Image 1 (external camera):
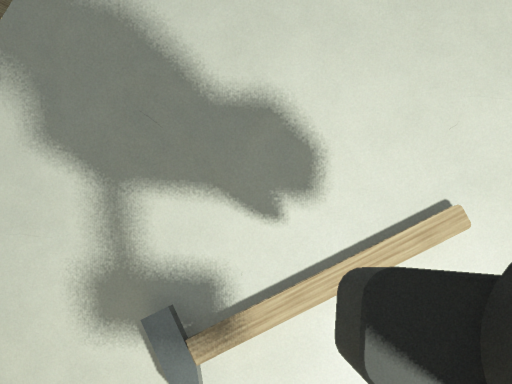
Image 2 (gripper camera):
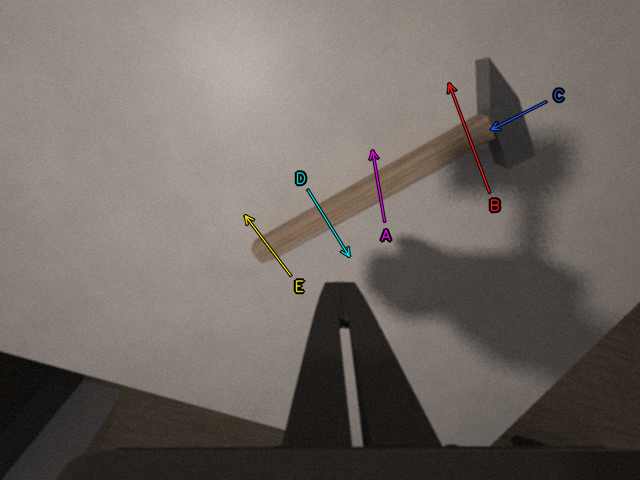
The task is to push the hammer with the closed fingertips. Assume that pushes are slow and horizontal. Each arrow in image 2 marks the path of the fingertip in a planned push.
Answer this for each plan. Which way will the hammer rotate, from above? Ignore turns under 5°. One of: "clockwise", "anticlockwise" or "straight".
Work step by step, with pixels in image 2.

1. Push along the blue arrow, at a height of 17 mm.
Center of mass: (479, 133)
Path: (546, 101) to (491, 129)
The line of the push goes through the center of mass.
That leaves almost no lever to turn it.
Answer: straight
